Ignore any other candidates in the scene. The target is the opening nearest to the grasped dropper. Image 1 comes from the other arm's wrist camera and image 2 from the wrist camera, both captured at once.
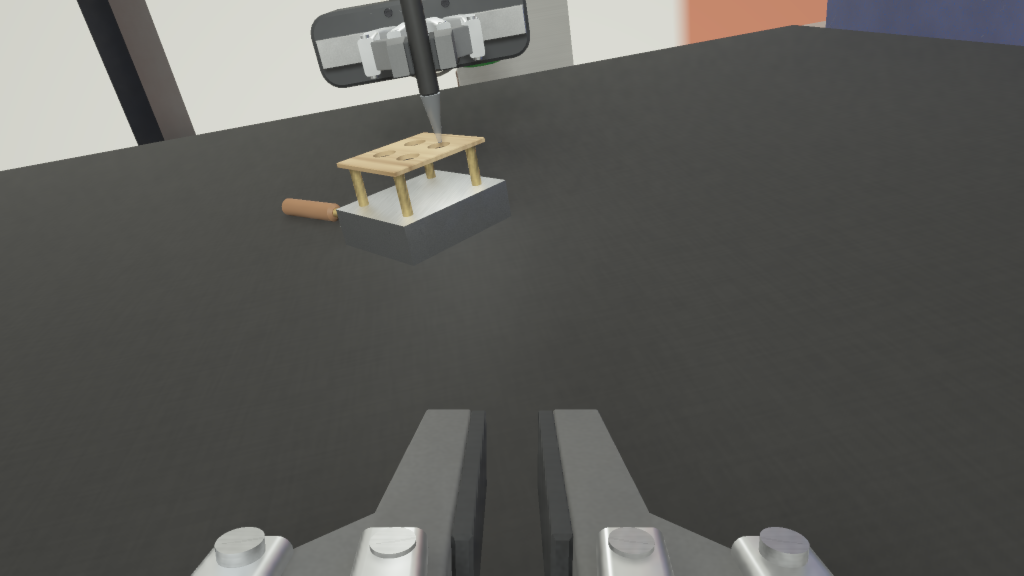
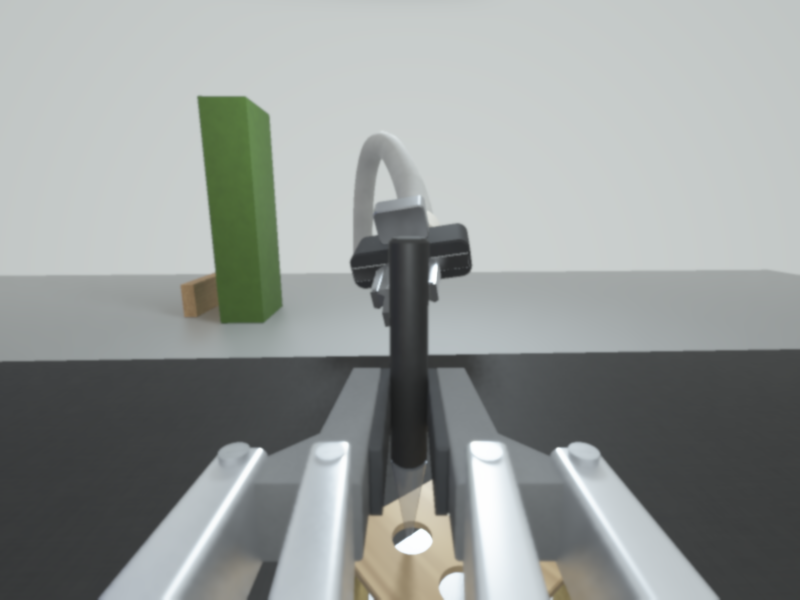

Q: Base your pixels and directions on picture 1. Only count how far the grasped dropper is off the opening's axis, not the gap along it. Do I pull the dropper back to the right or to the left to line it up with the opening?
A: left
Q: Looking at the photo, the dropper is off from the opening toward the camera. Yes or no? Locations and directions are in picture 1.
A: No
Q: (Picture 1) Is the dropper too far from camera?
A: Yes
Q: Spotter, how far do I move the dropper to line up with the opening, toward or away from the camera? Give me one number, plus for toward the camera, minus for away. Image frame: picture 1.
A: +0.6 mm
